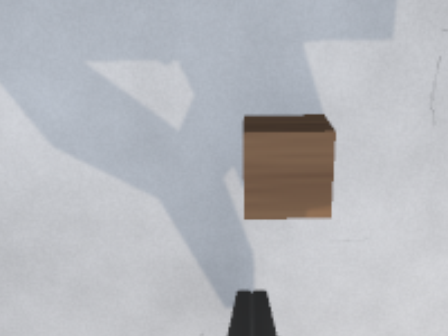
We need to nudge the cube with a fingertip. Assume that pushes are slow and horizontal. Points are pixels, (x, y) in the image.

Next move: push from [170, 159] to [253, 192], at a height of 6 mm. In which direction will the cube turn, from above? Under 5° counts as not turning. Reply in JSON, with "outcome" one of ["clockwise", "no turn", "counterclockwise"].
{"outcome": "counterclockwise"}
